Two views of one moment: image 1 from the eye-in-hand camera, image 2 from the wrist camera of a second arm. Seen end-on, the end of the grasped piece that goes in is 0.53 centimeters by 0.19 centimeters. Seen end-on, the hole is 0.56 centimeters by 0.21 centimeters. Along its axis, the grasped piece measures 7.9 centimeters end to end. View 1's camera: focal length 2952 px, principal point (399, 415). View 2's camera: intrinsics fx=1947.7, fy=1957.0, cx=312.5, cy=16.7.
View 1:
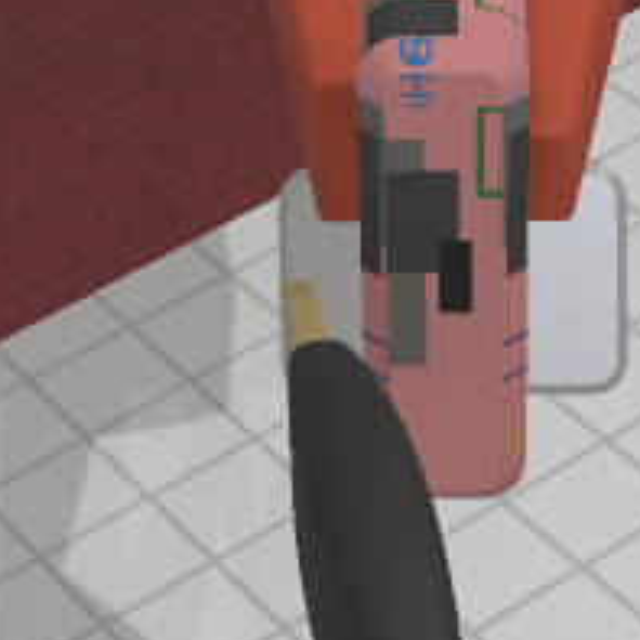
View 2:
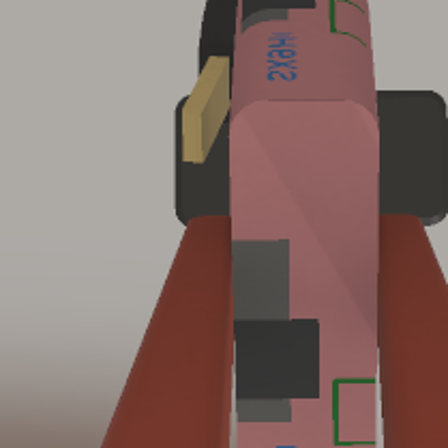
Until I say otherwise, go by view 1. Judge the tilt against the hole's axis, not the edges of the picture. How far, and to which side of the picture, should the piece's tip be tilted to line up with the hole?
11° to the right

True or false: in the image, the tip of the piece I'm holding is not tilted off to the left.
False

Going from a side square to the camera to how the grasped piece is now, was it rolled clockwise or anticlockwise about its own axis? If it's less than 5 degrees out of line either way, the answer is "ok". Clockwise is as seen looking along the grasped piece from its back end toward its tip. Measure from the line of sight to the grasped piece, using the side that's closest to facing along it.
Clockwise

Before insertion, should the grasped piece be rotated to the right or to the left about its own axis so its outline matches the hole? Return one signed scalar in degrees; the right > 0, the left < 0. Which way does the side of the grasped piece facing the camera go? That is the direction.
0

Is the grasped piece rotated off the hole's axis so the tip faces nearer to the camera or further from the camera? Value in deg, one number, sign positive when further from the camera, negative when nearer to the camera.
1

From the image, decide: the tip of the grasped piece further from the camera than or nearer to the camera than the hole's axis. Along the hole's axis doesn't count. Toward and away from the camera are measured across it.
Further
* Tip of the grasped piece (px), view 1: (297, 313)
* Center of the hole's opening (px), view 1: (455, 277)
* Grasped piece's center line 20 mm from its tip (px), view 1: (340, 463)
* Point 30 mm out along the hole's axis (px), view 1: (455, 520)
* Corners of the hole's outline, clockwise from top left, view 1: (439, 242), (470, 242), (471, 311), (440, 312)
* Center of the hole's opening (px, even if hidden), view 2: (312, 163)
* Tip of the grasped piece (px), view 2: (192, 138)
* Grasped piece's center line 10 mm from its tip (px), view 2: (216, 89)
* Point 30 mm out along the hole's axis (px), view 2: (310, 22)
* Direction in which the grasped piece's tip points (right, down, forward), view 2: [-0.18, 0.41, -0.89]
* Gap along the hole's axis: 0 mm
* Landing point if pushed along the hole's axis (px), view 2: (192, 139)
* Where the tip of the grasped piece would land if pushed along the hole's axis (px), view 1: (297, 310)
